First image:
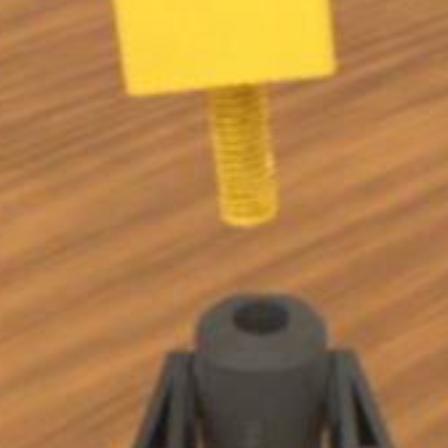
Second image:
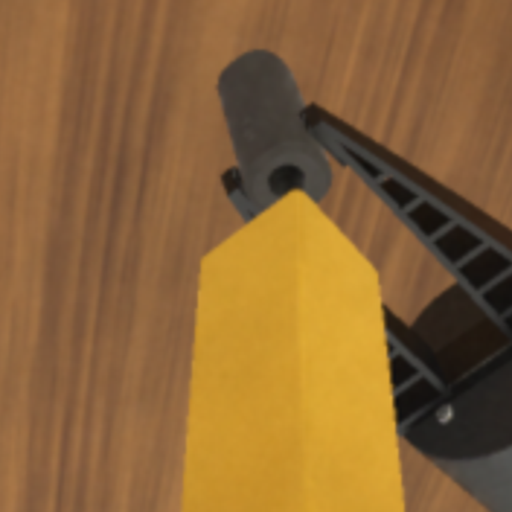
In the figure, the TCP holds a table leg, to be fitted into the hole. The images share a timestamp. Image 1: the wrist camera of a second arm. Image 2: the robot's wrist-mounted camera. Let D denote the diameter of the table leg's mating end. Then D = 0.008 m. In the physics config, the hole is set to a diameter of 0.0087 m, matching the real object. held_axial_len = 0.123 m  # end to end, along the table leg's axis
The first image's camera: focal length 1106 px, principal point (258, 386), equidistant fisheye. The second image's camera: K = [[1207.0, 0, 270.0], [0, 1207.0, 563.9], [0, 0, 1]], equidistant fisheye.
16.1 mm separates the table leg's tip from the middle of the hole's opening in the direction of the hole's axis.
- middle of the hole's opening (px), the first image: (261, 317)
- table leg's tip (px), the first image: (250, 215)
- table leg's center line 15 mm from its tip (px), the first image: (238, 112)
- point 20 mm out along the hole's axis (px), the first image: (259, 196)
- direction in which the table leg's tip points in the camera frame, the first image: [0.10, 0.85, 0.52]
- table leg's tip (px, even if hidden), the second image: (288, 215)
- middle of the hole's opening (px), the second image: (286, 181)
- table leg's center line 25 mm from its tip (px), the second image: (289, 275)
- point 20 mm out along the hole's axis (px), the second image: (301, 225)
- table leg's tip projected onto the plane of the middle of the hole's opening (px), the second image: (277, 180)
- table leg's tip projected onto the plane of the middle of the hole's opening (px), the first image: (252, 310)

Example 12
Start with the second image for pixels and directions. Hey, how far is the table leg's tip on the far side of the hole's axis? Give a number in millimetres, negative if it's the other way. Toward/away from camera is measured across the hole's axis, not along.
-1.1

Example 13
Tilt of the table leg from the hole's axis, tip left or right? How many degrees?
right, 7°

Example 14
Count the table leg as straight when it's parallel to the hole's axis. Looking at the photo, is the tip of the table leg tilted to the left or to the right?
To the right.

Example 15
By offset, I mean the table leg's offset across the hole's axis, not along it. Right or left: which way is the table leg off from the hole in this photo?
It's off to the left.

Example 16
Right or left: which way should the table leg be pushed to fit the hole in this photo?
It should be pushed to the right.

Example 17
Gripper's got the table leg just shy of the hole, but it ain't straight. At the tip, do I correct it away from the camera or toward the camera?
Toward

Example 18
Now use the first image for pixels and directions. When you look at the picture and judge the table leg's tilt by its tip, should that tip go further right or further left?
The tip should go further left.
